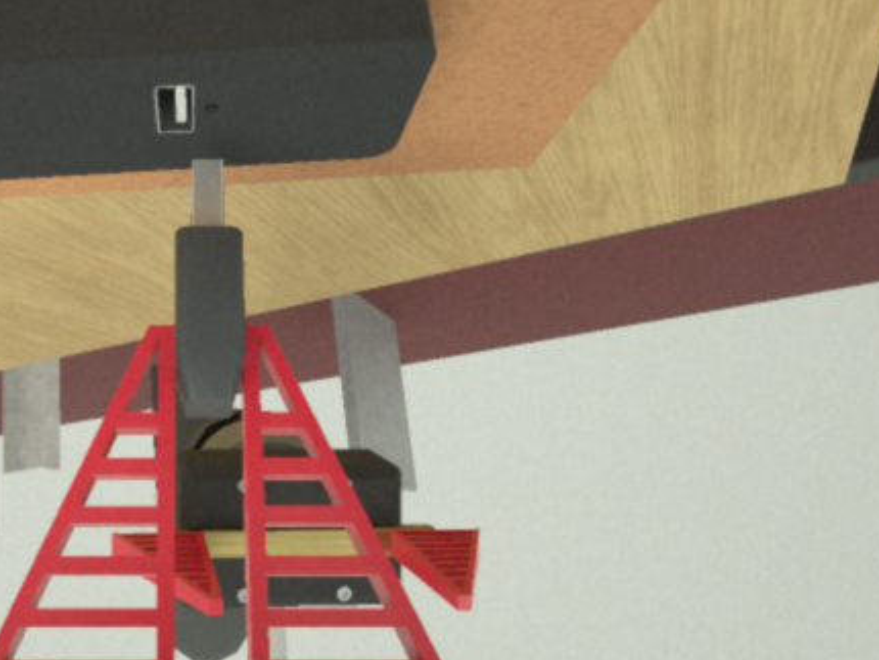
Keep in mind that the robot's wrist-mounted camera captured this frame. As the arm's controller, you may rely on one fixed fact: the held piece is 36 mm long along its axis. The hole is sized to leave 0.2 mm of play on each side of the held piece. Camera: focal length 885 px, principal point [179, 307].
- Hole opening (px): [175, 110]
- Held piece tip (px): [206, 177]
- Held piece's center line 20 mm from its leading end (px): [207, 299]
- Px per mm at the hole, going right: 6.9
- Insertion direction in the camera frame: [-0.05, -0.95, 0.30]
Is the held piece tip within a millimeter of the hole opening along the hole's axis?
No
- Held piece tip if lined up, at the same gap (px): [177, 148]
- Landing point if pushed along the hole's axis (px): [203, 141]
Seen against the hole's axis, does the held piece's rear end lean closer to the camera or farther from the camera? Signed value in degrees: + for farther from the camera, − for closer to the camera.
-1.6
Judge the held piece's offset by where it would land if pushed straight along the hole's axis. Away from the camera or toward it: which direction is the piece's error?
Away from the camera.
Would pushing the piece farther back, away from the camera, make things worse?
Yes
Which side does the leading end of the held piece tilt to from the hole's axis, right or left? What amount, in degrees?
3.1° right
